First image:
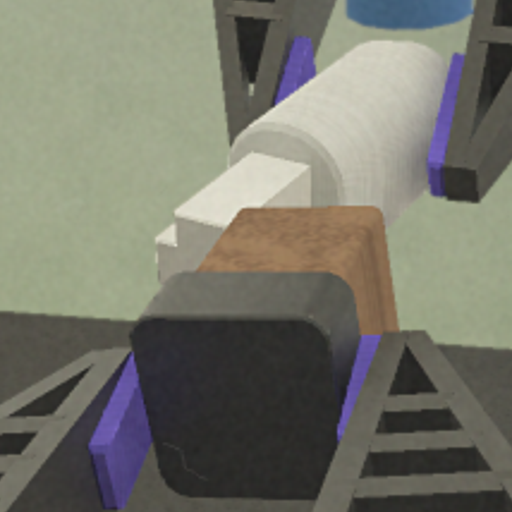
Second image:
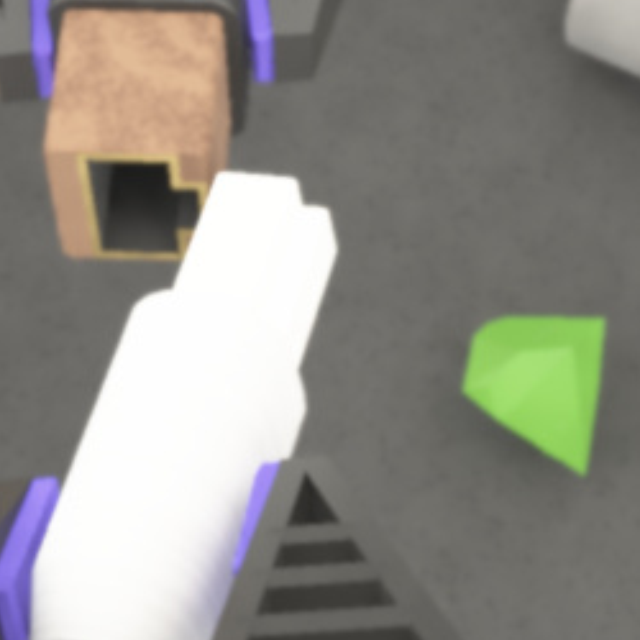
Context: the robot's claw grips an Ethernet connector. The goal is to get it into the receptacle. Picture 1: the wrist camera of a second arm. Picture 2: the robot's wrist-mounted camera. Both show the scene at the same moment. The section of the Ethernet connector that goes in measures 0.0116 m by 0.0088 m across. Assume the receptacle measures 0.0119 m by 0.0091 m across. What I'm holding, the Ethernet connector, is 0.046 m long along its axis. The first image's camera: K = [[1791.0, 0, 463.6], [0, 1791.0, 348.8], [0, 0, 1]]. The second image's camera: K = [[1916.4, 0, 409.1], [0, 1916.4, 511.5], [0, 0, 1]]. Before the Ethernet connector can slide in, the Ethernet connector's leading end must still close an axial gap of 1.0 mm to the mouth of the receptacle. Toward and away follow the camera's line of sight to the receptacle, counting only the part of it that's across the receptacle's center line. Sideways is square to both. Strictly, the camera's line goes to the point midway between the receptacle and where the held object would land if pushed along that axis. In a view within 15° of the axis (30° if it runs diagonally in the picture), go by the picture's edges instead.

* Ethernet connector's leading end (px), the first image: (205, 275)
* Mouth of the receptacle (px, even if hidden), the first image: (320, 276)
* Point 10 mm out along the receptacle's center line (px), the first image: (348, 229)
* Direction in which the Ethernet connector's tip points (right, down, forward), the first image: [-0.41, 0.47, -0.78]
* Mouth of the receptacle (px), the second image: (134, 207)
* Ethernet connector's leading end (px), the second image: (270, 222)
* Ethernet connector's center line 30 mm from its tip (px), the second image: (167, 511)
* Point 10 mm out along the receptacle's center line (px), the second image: (124, 299)
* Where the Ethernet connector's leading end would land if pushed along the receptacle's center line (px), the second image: (270, 213)
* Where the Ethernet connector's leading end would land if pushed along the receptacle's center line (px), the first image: (202, 279)

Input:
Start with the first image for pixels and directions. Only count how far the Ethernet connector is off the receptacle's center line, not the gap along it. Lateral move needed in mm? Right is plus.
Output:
9.0 mm

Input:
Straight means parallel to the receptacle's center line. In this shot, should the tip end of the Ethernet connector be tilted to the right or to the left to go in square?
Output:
It should be tilted to the right.

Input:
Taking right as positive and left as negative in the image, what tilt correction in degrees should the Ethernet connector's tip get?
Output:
10°

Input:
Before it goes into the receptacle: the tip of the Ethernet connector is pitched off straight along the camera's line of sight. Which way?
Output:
Away from the lens

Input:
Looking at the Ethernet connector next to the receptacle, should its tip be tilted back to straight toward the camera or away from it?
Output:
Its tip should be tilted back toward the camera.

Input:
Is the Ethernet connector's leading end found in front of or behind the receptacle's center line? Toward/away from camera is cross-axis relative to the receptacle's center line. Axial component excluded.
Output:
Behind

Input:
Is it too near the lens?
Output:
No

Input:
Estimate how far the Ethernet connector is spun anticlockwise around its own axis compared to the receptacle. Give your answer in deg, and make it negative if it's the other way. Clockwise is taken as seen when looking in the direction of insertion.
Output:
9

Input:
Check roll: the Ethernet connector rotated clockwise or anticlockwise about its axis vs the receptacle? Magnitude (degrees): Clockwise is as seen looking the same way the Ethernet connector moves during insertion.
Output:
Anticlockwise, 9 deg

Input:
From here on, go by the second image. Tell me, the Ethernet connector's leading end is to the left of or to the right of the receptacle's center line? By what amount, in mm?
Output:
Right, 11.6 mm

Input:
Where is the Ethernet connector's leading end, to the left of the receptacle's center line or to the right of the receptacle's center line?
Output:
Right

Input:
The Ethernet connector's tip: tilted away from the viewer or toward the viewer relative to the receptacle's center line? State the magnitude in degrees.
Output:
Toward, 2 deg
